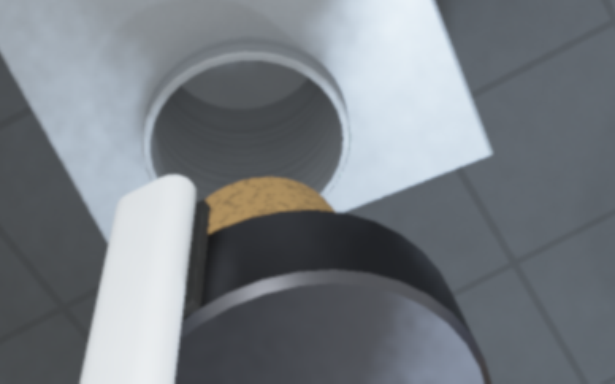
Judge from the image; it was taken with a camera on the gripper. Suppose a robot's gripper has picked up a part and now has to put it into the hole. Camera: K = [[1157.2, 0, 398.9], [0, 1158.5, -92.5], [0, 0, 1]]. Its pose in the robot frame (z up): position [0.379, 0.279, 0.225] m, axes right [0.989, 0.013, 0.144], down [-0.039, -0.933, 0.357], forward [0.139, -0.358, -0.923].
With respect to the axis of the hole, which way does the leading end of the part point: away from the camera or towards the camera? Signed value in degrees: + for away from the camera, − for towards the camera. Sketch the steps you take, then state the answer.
If it were straight, the part would be seen about 38° from end-on
It's seen about 33° from end-on
Its back end leans 38 - 33 = 5° towards the camera, so its leading end points away from the camera
Final answer: 5
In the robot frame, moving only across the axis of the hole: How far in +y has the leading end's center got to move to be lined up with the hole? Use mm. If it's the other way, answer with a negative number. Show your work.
Move right ≈ -1.0 mm, along [1.00, 0.01, 0.00]
Move away from the camera ≈ 2.0 mm, along [0.01, -1.00, 0.00]
y: -1.0 × 0.01 + 2.0 × -1.0 = -2.0 mm
Final answer: -2.0
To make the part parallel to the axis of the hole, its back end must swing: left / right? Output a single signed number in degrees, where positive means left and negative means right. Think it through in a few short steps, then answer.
Leading end at (259, 255)
20 mm back along its center line: (279, 338)
If it were straight, that would be at (264, 352)
The difference has a component of 15.1 px right
At about 7.75 px/mm, that's 15.1 / 7.75 = 1.9 mm
Its back end leans asin(1.9 / 20) = 5° that way, so its leading end points left
Final answer: 5
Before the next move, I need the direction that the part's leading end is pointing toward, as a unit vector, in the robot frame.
[-0.10, -0.09, -0.99]
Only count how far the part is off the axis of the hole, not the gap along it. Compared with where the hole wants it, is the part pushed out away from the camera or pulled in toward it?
Pulled in
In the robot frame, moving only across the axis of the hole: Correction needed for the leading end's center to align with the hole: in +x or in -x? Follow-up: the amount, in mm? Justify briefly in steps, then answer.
Move right ≈ -1.0 mm, along [1.00, 0.01, 0.00]
Move away from the camera ≈ 2.0 mm, along [0.01, -1.00, 0.00]
x: -1.0 × 1.0 + 2.0 × 0.01 = -1.0 mm
Final answer: -x, 1.0 mm
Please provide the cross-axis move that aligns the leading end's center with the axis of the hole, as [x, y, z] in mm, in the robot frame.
[-1.0, -2.0, 0.0]
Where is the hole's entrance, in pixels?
(247, 145)
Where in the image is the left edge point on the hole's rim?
(150, 152)
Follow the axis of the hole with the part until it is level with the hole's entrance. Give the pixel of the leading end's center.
(253, 134)
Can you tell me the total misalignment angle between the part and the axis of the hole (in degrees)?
8°
